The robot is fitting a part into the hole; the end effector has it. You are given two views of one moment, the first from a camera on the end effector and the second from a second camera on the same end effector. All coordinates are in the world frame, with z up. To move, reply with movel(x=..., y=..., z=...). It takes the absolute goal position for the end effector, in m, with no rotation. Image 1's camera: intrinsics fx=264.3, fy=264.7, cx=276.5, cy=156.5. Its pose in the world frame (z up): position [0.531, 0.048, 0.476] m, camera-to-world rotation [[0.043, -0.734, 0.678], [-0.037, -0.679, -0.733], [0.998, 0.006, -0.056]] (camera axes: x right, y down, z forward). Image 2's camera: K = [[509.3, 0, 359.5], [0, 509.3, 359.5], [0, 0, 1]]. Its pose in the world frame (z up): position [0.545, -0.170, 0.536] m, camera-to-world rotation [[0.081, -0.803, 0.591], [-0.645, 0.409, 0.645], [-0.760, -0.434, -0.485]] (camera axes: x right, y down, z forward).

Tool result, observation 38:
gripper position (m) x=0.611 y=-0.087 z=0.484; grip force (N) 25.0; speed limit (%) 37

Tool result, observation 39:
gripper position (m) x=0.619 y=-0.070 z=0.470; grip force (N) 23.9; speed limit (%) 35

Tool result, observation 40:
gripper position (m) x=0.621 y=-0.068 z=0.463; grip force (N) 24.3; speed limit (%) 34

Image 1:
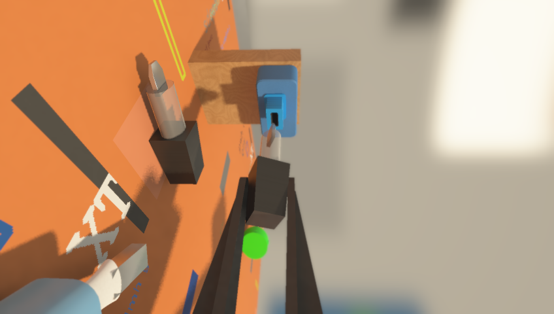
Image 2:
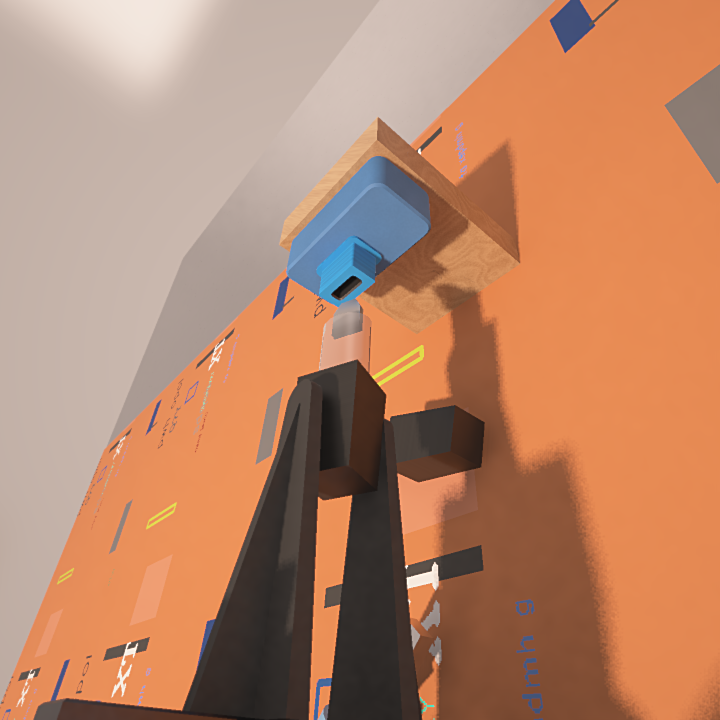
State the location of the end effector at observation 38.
x=0.611 y=-0.087 z=0.484

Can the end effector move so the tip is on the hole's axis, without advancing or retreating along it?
movel(x=0.621, y=-0.068, z=0.465)

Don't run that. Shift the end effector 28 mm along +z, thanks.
movel(x=0.621, y=-0.068, z=0.491)
